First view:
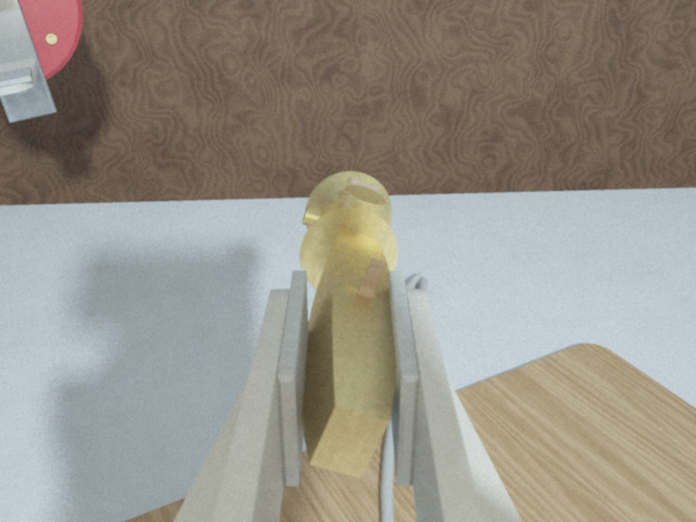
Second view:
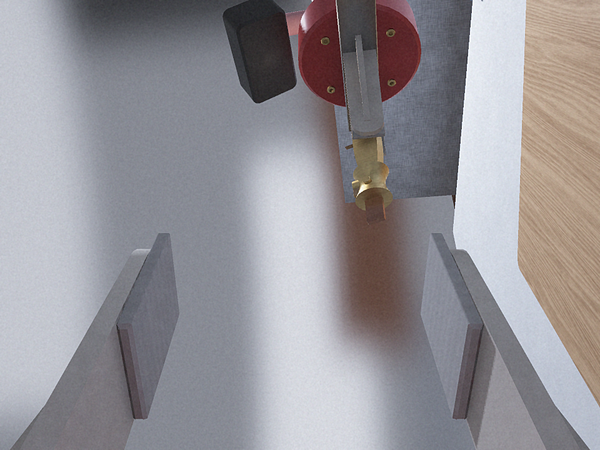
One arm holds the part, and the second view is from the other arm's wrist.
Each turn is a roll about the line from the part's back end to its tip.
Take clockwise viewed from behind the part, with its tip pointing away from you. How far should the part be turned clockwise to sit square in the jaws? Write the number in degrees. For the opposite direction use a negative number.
-20
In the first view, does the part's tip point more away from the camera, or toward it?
away
